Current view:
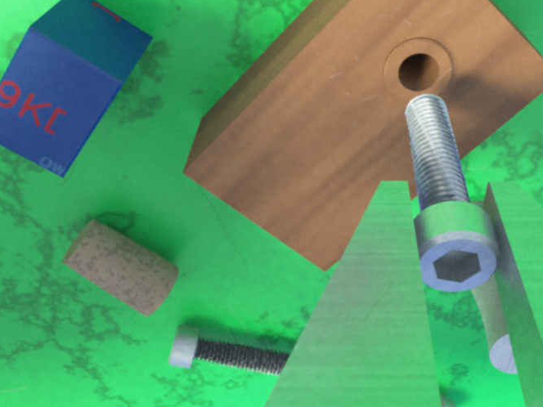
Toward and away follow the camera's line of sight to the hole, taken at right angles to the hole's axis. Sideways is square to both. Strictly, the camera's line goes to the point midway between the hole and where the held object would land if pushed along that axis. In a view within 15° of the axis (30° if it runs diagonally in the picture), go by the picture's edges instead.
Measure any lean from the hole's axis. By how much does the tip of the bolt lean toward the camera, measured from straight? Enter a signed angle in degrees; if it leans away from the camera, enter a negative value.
5.7°
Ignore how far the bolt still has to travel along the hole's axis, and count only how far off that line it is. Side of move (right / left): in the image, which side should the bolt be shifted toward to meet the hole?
Right
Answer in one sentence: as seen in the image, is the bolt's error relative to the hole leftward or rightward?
Its error is leftward.
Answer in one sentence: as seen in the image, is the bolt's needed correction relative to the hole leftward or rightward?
Its needed correction is rightward.
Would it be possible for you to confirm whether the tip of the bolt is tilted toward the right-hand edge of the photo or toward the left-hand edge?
It is tilted toward the right-hand edge.
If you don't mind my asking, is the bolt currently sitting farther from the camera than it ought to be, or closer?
farther
